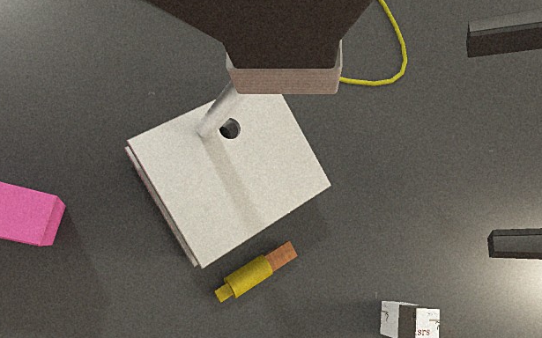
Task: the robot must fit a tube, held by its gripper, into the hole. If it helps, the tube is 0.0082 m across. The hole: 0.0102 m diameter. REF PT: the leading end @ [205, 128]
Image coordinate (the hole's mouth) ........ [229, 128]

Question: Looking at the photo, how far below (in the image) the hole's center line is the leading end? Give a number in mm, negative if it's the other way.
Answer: 1.7

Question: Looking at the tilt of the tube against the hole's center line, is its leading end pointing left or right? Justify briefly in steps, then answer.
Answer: Leading end at [205, 128]
50 mm back along its center line: [232, 97]
If it were straight, that would be at [238, 95]
The difference has a component of 5.3 px left
At about 2.85 px/mm, that's 5.3 / 2.85 = 1.9 mm
Its tail end leans asin(1.9 / 50) = 2° that way, so its leading end points right
Answer: Right

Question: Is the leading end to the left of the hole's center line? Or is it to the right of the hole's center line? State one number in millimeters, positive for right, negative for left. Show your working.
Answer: Leading end at [205, 128], hole at [229, 128]
Gap along the axis ≈ 1.2 mm
Pushed straight in, it lands at [205, 129]
Its miss has a component of 24.5 px left
Scale that way ≈ 2.19 px/mm
Offset = 24.5 / 2.19 = 11.2 mm
Answer: -11.2

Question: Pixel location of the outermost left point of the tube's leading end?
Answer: [196, 127]

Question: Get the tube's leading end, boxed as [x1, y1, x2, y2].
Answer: [196, 119, 215, 137]

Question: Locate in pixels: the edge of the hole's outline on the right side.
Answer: [240, 129]

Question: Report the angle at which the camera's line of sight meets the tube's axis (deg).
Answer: 16°

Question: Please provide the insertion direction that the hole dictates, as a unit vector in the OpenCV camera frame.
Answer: [-0.43, 0.14, 0.89]

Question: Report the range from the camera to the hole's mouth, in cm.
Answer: 20.8 cm

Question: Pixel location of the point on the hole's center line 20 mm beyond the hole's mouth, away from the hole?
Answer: [242, 117]

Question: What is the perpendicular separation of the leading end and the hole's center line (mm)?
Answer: 11.3 mm
